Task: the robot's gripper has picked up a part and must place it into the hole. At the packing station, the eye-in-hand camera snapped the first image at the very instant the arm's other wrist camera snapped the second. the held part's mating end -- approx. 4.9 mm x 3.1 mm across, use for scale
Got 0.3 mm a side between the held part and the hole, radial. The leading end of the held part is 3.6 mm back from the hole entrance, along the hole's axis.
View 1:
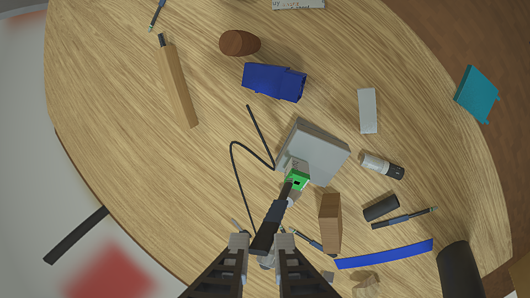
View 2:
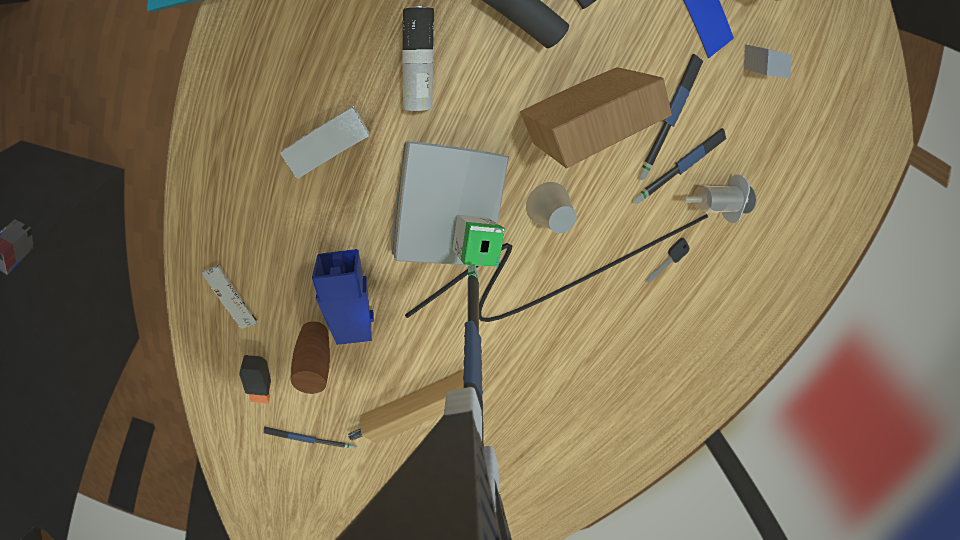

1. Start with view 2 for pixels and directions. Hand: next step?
Tilt the part's back end 15° to the right and 14° toward the top of the picture, pivoting on its leading end. Roll it 29° clockwise, as seen from its back end. Shift the part 6.6 mm to the right and 7.6 mm toward the top of the picture. Then slide it straight in.

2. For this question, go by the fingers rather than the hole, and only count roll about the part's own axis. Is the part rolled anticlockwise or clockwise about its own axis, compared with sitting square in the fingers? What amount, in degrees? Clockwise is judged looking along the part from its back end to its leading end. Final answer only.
4° anticlockwise
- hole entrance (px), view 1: (296, 182)
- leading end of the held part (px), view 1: (290, 178)
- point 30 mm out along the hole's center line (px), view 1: (297, 207)
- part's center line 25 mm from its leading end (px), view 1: (285, 190)
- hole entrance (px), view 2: (484, 246)
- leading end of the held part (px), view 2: (473, 265)
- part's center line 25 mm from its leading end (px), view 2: (473, 300)
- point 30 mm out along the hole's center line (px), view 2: (508, 267)
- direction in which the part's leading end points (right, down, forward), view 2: [-0.01, -0.55, 0.83]
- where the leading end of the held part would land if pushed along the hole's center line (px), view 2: (471, 263)
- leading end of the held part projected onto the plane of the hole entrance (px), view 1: (290, 175)
